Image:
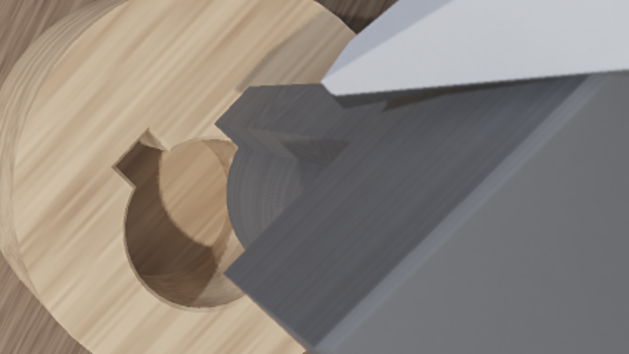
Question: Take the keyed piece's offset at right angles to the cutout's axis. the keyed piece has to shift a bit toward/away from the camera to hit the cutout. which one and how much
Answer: toward, 8.0 mm
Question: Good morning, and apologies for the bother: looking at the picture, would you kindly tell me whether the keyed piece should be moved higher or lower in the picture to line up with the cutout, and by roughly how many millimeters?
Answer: Lower, by 15.6 mm
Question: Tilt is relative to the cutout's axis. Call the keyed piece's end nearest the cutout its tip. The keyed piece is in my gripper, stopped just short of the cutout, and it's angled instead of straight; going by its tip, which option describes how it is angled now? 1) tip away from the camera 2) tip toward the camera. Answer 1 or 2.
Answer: 1
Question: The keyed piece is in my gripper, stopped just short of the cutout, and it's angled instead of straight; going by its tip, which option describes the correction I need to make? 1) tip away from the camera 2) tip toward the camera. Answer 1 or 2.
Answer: 2
